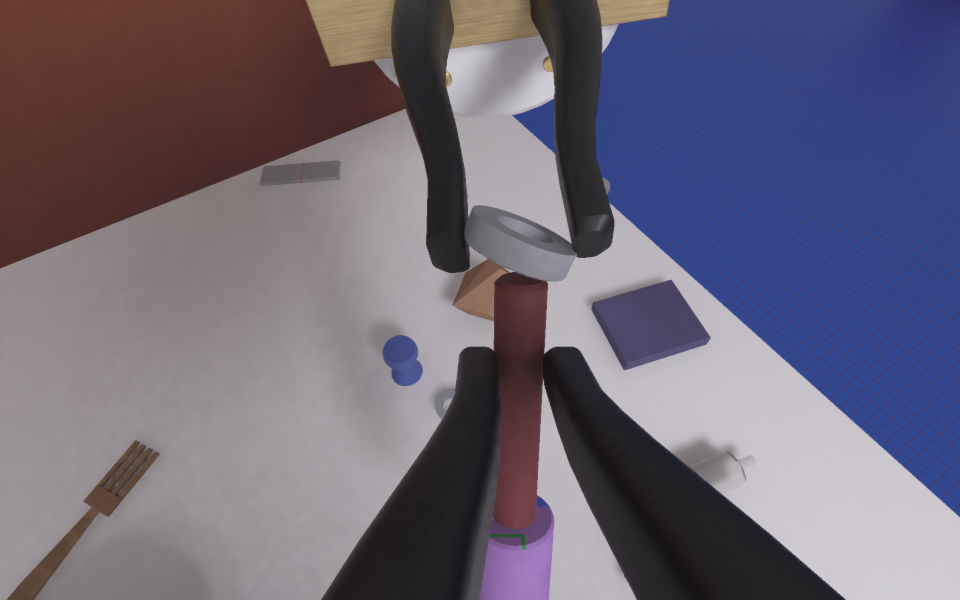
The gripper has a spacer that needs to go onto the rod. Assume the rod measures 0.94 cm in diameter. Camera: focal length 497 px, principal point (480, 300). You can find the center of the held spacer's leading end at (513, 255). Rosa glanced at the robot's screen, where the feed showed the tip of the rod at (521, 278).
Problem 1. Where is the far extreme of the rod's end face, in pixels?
(521, 271)
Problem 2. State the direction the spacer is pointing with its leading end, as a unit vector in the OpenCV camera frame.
[-0.37, 0.86, 0.35]
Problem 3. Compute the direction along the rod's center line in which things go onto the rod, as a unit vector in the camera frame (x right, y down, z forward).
[0.00, 0.93, 0.36]
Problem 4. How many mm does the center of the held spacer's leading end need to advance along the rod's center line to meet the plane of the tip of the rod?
4 mm
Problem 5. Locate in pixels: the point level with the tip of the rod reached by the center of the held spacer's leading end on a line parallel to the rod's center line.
(513, 277)
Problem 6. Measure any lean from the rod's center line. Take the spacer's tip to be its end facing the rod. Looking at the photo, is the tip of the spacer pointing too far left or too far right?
It's pointing too far left.
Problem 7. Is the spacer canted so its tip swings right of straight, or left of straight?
Left
